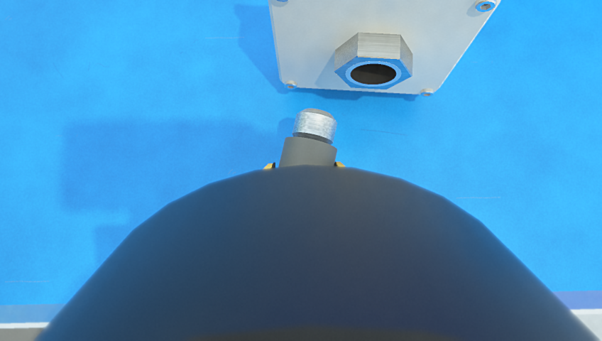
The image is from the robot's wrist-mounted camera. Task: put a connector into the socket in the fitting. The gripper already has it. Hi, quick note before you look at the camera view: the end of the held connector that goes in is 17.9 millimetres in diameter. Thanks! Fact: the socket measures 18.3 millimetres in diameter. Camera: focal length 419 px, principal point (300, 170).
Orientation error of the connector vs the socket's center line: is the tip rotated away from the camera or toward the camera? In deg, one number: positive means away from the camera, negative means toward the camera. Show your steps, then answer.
If it were straight, the connector would be seen about 68° from end-on
It's seen about 74° from end-on
Its back end leans 74 - 68 = 6° away from the camera, so its tip points toward the camera
Answer: -6
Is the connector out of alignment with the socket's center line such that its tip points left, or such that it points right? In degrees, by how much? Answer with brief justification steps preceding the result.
Tip at (318, 113)
20 mm back along its center line: (308, 158)
If it were straight, that would be at (315, 158)
The difference has a component of 7.4 px left
At about 2.37 px/mm, that's 7.4 / 2.37 = 3.1 mm
Its back end leans asin(3.1 / 20) = 9° that way, so its tip points right
Answer: Right, 9 degrees
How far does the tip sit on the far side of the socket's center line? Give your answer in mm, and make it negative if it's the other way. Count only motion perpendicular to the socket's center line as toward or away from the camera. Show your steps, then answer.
Tip at (318, 113), socket at (373, 74)
Gap along the axis ≈ 12.1 mm
Pushed straight in, it lands at (319, 87)
Its miss has a component of 14.3 px away from the camera
Scale that way ≈ 1.07 px/mm
Offset = 14.3 / 1.07 = 13.4 mm
Answer: 13.4
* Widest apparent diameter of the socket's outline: 46 px
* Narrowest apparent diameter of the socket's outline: 21 px
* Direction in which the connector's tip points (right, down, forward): [0.22, -0.97, 0.13]
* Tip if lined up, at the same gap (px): (372, 102)
